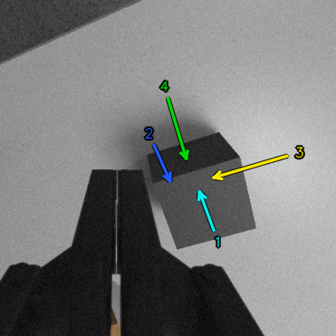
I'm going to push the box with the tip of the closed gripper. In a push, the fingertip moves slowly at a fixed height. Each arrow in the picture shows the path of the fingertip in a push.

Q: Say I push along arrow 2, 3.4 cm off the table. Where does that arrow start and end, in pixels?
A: From [154, 145] to [170, 181]

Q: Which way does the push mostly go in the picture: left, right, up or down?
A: down

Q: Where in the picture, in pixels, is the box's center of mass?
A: [198, 189]

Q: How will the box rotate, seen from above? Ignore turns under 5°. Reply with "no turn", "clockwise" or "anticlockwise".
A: anticlockwise
